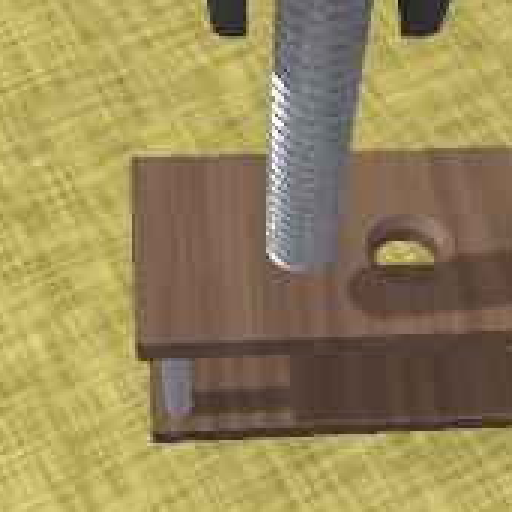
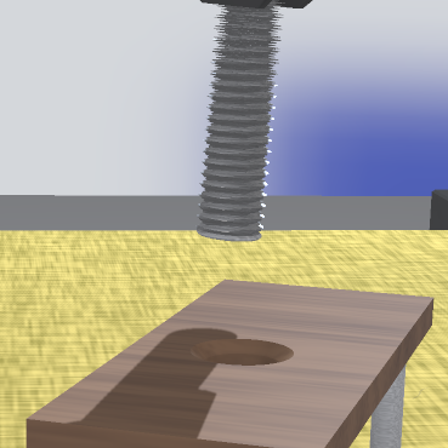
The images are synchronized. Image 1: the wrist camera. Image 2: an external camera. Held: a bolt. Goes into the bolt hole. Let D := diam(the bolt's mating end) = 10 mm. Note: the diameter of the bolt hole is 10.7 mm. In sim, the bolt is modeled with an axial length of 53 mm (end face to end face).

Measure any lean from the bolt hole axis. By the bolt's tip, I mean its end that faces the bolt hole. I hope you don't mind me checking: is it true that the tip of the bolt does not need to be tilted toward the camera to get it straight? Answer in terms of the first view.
Yes

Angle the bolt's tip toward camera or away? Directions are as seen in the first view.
away

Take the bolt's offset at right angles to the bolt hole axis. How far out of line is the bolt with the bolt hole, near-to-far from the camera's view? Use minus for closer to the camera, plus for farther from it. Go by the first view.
-13.5 mm

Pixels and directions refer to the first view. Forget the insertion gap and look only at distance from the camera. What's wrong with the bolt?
Too close to the camera.

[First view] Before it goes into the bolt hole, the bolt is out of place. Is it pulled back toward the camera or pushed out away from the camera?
Pulled back

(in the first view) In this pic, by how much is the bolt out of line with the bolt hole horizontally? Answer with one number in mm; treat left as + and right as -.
+16.1 mm

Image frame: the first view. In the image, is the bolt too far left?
Yes

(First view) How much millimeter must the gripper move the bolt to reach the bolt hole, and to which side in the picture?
16.1 mm to the right

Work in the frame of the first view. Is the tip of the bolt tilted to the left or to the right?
The tip is tilted to the right.
